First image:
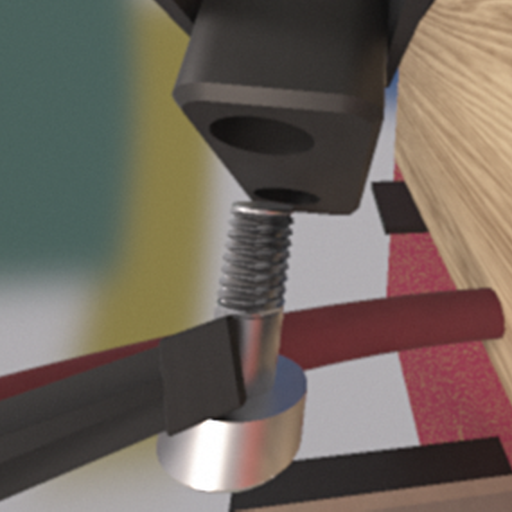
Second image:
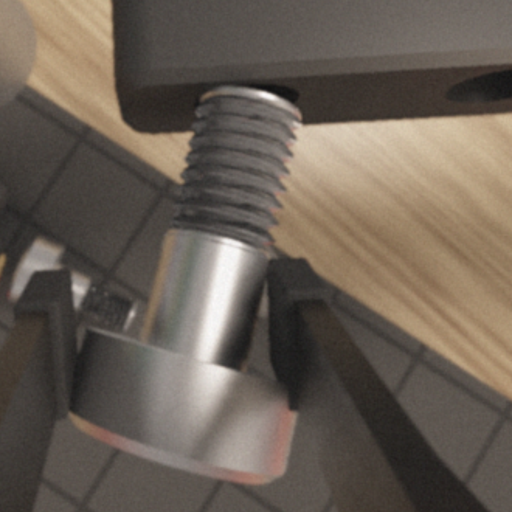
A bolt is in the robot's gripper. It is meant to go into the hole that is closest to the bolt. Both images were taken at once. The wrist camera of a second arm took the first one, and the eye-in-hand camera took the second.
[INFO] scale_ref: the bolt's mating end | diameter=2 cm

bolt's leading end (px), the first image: (264, 205)
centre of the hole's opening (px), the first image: (287, 196)
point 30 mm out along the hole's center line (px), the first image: (270, 308)
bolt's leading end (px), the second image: (250, 106)
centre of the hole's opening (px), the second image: (245, 101)
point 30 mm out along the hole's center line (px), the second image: (259, 252)
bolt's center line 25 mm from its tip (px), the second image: (220, 233)
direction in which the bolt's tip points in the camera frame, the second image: [0.26, -0.94, 0.23]
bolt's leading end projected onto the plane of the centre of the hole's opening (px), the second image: (249, 90)
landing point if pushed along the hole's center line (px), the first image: (266, 194)
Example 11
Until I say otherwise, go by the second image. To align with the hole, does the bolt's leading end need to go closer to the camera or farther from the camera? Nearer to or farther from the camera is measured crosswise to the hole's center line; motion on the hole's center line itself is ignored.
farther
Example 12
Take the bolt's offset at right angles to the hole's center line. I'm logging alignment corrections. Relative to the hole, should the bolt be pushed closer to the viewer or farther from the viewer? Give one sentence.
It should be pushed farther from the viewer.
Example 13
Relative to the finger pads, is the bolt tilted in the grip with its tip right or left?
right
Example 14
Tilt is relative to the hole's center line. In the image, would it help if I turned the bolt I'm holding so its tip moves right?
No
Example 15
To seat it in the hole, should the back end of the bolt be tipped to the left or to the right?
right
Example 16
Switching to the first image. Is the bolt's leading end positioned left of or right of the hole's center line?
left
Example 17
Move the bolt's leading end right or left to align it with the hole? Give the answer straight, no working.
right
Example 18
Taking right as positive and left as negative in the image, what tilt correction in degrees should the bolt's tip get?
1.9°
